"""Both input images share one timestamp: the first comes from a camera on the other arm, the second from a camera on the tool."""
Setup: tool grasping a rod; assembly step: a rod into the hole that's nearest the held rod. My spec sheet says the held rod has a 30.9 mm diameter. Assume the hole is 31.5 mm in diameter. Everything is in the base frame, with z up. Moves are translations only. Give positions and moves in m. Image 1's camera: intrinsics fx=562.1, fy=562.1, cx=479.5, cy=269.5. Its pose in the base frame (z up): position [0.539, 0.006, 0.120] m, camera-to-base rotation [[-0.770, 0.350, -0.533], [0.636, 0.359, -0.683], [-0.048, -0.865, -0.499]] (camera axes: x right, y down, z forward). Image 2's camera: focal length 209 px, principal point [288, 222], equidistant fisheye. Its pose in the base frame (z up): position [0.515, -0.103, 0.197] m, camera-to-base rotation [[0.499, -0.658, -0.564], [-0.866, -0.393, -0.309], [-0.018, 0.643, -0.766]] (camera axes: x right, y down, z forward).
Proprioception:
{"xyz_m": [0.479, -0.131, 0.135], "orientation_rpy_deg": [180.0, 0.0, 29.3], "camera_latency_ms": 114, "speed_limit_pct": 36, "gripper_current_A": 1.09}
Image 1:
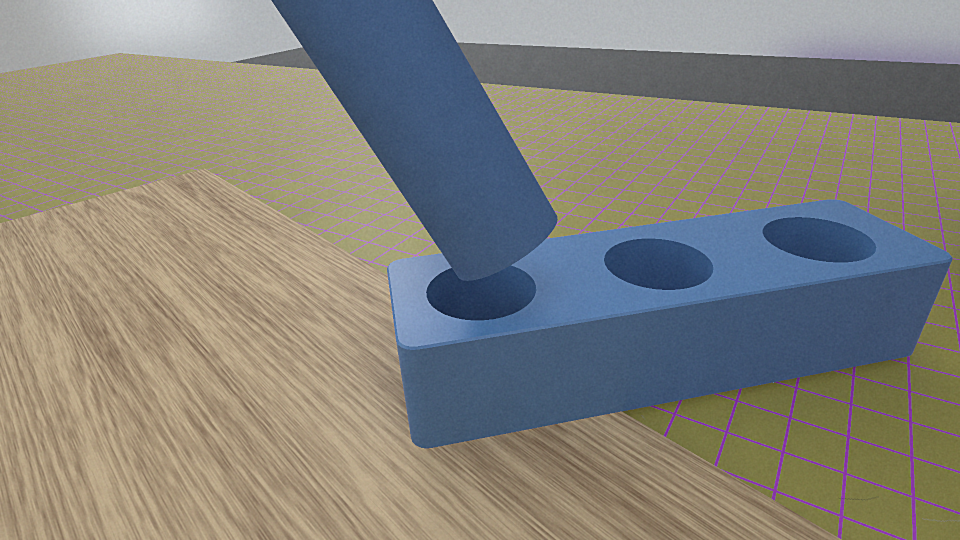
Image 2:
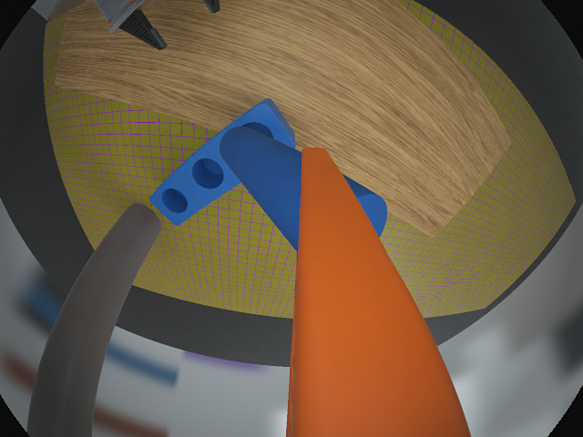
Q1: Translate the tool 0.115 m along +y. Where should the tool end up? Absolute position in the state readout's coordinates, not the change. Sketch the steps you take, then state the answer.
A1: Now at [0.479, -0.131, 0.135]
Move by [0.000, 0.115, 0.000]
x: 0.479 + 0.000 = 0.479
y: -0.131 + 0.115 = -0.016
z: 0.135 + 0.000 = 0.135
Final answer: [0.479, -0.016, 0.135]
